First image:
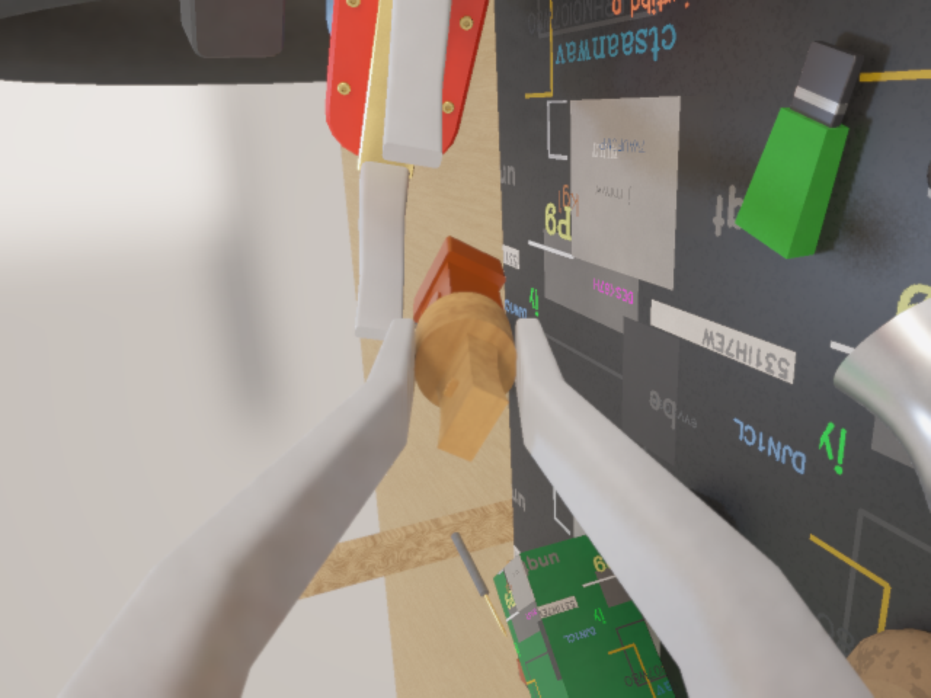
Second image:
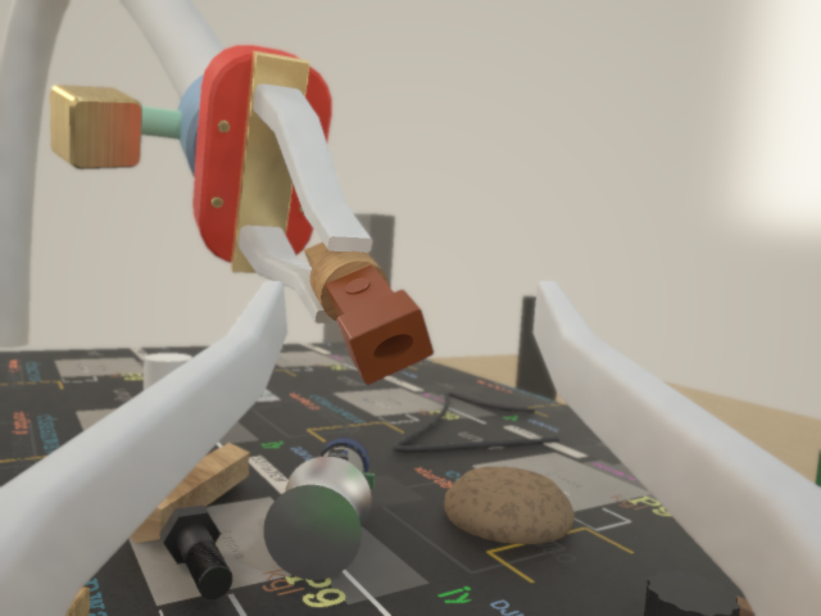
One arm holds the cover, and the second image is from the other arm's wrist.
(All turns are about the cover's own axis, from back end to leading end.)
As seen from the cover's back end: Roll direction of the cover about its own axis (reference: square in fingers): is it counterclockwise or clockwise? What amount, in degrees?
clockwise, 28 degrees

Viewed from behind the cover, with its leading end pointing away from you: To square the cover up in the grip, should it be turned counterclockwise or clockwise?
counterclockwise
